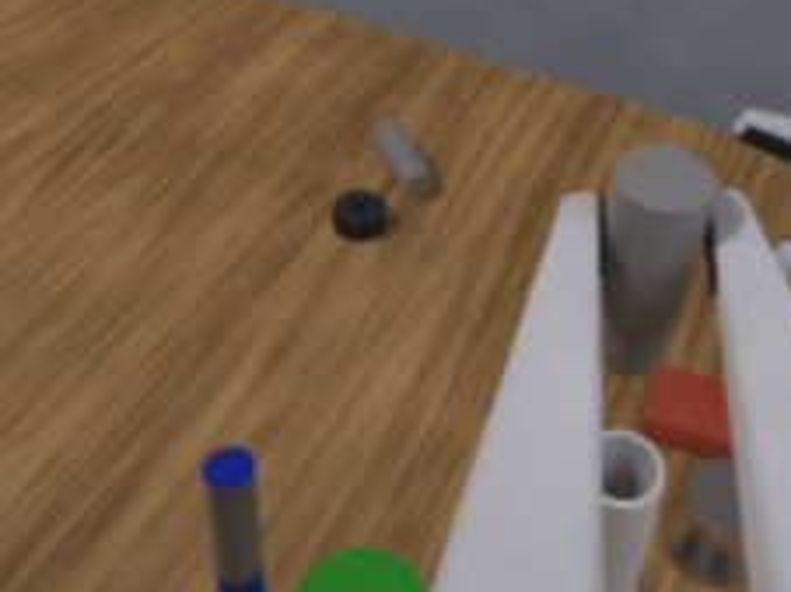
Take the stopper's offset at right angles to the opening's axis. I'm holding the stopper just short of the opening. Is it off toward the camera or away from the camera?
It's off toward the camera.
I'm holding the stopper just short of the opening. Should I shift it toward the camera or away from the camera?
I should shift it away from the camera.
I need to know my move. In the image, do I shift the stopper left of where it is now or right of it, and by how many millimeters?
Right of it, 3.4 mm
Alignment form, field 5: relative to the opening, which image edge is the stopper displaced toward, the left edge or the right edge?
Left edge
